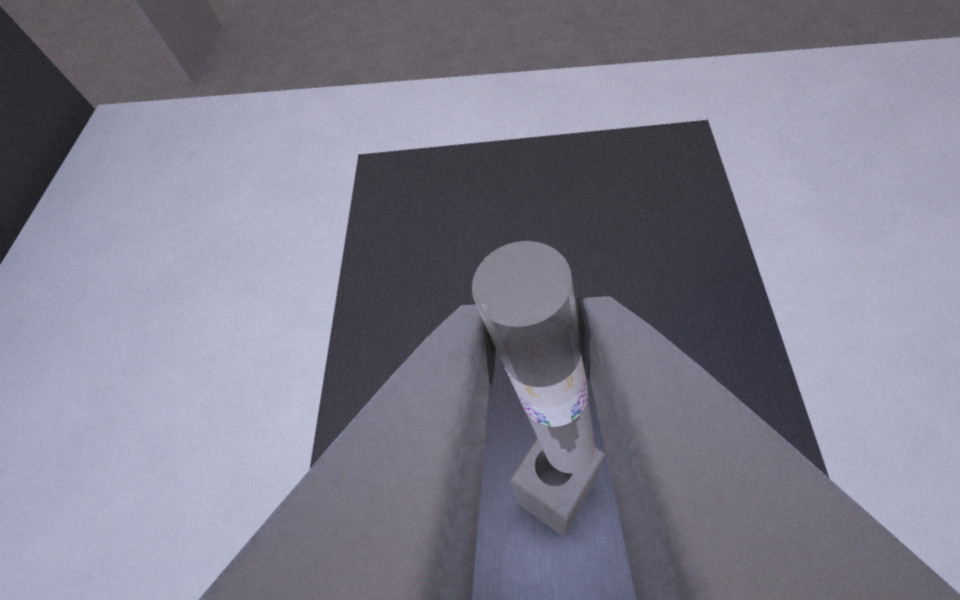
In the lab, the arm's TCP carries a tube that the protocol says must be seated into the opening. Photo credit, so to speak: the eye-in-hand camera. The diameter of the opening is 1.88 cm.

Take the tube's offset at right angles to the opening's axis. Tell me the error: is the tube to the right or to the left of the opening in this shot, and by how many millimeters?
To the right, 4.8 millimeters
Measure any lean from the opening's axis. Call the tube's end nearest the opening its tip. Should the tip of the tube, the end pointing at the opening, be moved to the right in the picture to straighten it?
No
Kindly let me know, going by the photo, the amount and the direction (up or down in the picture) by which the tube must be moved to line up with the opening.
Up, 9.9 mm
